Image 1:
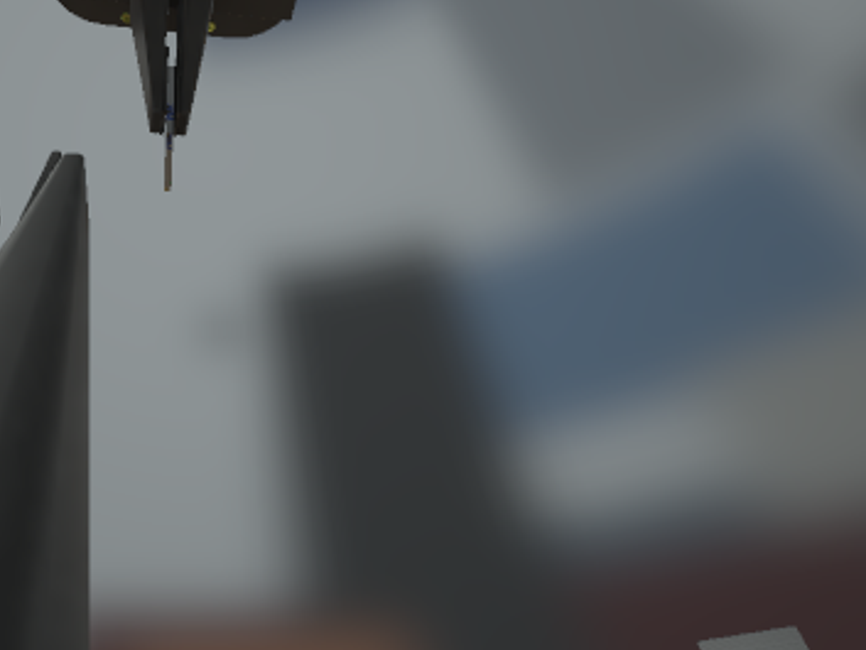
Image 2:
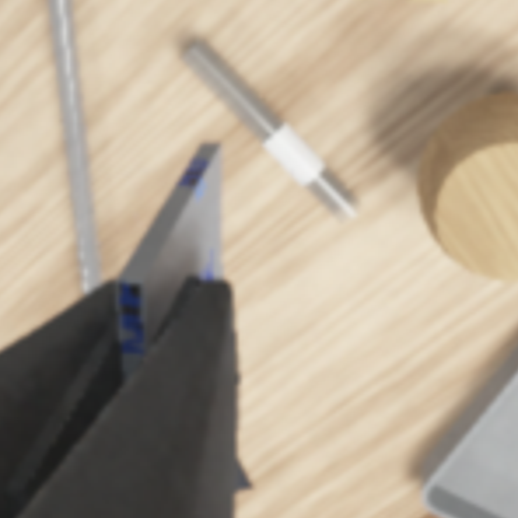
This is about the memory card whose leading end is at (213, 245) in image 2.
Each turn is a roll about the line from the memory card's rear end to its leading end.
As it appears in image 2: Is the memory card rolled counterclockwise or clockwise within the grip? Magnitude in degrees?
Clockwise, 5 deg
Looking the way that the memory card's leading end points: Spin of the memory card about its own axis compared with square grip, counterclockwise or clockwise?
Clockwise
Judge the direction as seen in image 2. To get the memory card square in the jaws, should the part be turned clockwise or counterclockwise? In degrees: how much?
Counterclockwise, 5 deg
